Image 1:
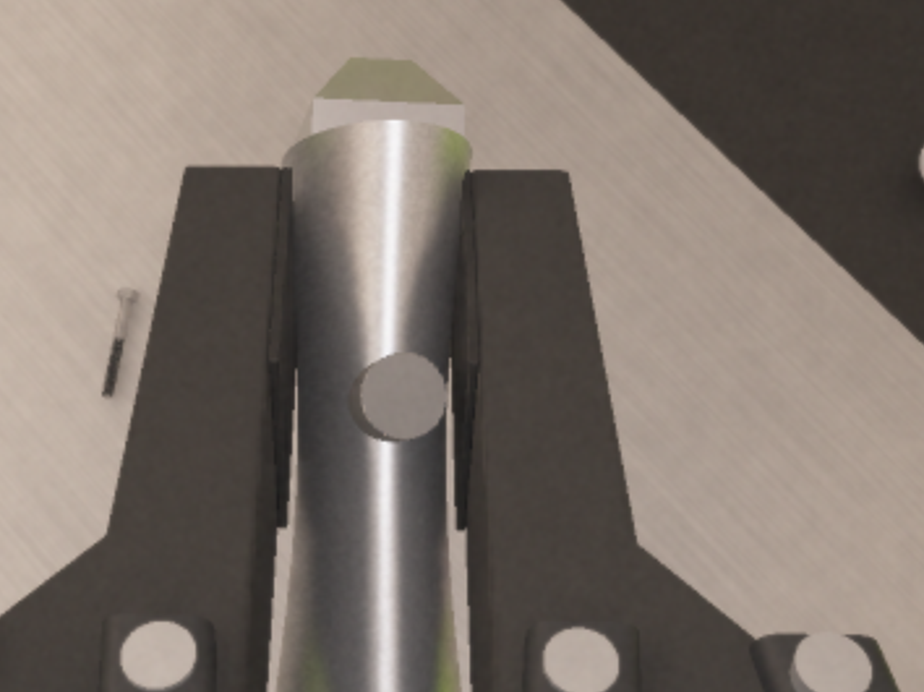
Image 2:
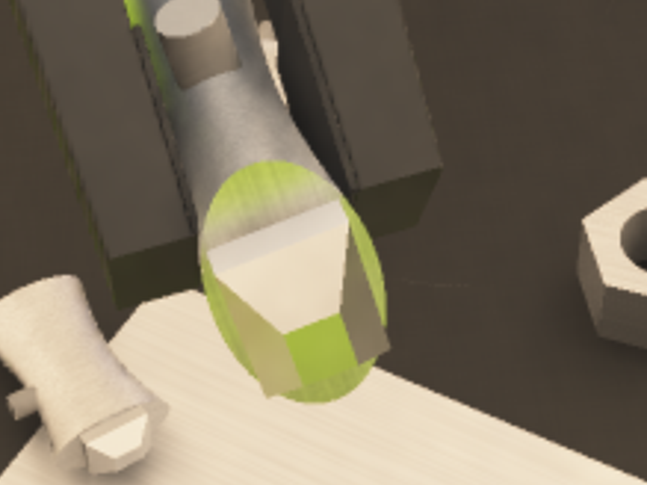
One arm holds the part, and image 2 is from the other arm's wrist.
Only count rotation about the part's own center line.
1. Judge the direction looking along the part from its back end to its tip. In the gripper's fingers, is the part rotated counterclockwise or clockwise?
Clockwise
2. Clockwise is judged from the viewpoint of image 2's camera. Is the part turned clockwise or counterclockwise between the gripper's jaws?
Counterclockwise
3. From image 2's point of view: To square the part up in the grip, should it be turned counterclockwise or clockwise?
Clockwise
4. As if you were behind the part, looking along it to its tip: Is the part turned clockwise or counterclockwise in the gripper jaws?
Clockwise
